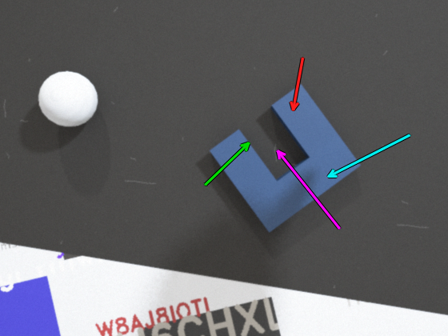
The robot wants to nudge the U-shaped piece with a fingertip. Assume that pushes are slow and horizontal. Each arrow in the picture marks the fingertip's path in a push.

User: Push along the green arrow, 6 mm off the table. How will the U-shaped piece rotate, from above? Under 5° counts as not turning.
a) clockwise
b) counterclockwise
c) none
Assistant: a
